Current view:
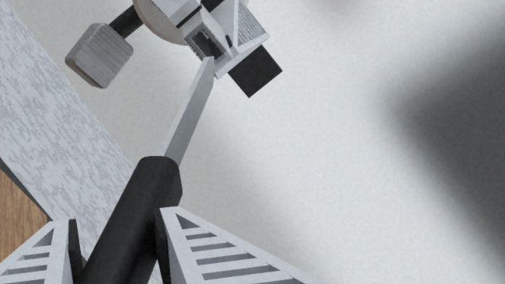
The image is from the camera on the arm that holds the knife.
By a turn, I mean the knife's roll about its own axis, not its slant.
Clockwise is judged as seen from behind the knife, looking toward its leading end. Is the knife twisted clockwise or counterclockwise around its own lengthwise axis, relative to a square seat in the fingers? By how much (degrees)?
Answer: counterclockwise, 6 degrees

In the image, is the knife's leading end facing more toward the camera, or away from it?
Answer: away

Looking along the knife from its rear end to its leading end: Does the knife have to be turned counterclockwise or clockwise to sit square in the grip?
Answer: clockwise
